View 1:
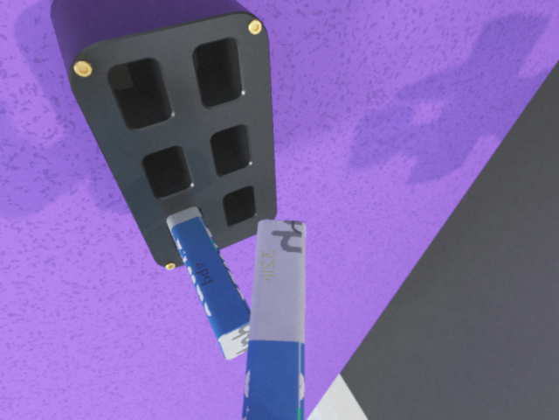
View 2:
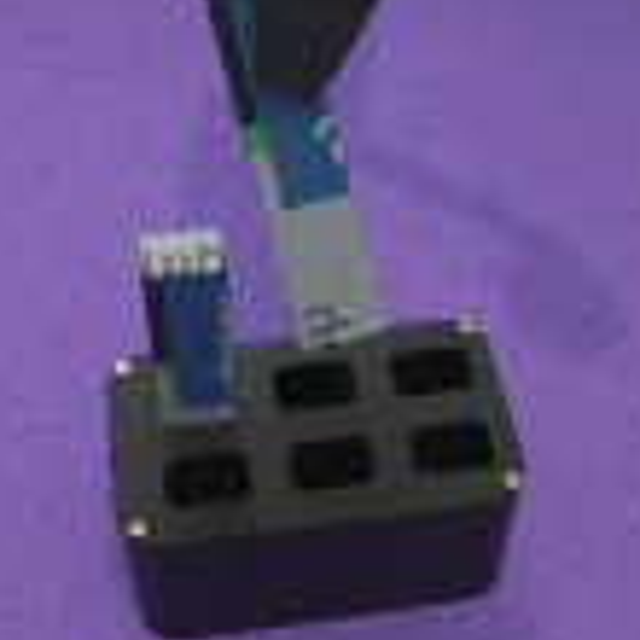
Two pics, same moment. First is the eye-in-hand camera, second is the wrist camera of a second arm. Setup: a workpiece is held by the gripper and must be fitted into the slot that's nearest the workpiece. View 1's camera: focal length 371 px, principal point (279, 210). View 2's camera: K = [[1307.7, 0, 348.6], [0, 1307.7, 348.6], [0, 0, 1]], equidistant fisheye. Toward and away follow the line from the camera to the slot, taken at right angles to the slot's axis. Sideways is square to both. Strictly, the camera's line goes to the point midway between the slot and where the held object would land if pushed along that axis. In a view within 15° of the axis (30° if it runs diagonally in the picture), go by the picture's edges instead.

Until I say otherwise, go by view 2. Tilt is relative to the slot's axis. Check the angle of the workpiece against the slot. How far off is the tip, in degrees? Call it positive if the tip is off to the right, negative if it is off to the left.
+15°
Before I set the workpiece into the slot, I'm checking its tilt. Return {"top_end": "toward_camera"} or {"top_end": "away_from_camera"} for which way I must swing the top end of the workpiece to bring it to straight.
{"top_end": "toward_camera"}
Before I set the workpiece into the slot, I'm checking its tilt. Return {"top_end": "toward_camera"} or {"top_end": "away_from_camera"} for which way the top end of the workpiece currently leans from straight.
{"top_end": "away_from_camera"}
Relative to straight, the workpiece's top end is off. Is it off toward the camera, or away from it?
away
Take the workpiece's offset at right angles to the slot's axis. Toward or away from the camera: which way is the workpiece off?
Away from the camera
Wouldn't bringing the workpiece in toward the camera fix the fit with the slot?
Yes
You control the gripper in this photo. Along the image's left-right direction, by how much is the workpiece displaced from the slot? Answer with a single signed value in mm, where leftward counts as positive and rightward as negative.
-1.5 mm
